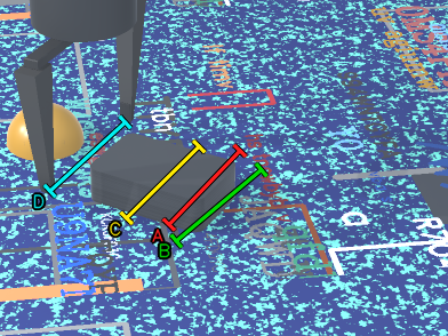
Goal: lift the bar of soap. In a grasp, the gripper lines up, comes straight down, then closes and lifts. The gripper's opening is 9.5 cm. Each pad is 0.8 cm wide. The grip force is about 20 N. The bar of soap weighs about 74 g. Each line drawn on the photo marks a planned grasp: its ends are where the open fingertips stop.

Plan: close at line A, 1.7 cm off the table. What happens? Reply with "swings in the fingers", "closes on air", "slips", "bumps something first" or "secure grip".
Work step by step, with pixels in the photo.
Open fingertips: [169, 224] and [239, 150]
Way in: clear.
The fingers overlap it by 0.6 cm from their tips.
Width at the pads: 5.0 cm
Once gripped, the pads press on it head-on.
Weight: about 74 g
Center of mass: [162, 181], 3.0 cm horizontally from the middle of where it's gripped
The pads can hold that.
Answer: secure grip
